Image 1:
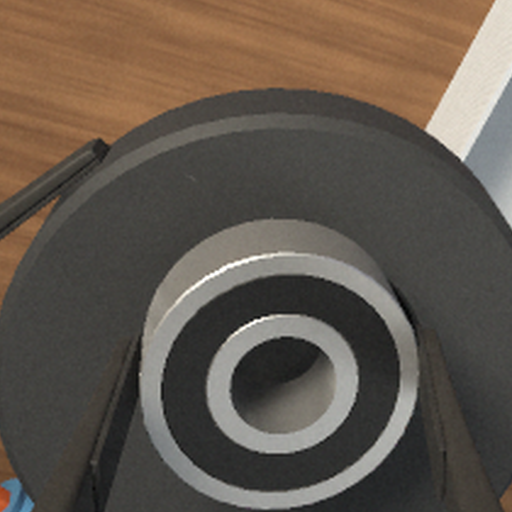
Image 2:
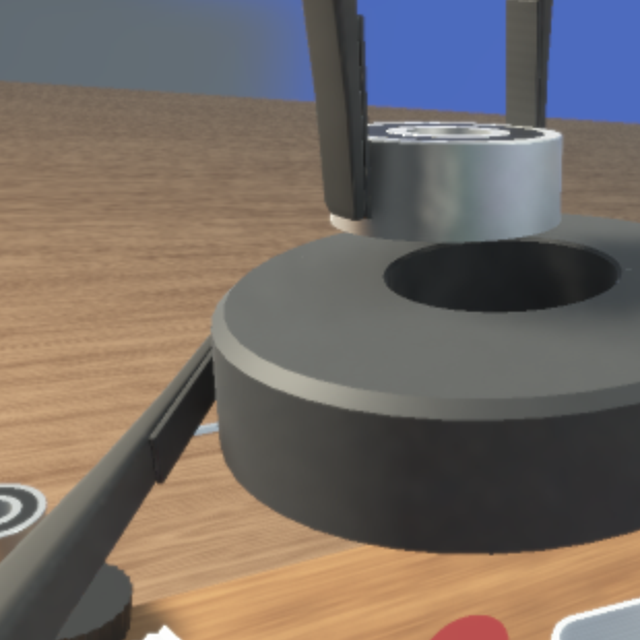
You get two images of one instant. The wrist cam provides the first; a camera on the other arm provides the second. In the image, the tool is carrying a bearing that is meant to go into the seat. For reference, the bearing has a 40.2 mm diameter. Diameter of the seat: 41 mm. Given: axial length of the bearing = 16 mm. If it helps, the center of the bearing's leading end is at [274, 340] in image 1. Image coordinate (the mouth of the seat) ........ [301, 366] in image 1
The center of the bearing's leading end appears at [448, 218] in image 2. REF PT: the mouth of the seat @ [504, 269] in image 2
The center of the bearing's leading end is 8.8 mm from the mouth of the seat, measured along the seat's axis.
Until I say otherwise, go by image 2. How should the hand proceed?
Tilt the bearing's rear end 4° to the near side, pivoting on its leading end. Shift the bearing 10 mm right and 3 mm to the near side. Then guide it straight in.
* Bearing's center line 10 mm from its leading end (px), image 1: [280, 368]
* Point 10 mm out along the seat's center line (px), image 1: [303, 396]
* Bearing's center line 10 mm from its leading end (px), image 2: [449, 163]
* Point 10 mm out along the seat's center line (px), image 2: [504, 215]
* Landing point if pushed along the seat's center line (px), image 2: [449, 265]
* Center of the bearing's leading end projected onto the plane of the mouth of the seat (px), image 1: [274, 316]
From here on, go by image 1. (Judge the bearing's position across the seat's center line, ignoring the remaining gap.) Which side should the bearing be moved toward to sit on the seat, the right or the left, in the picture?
right
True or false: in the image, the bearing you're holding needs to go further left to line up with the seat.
False
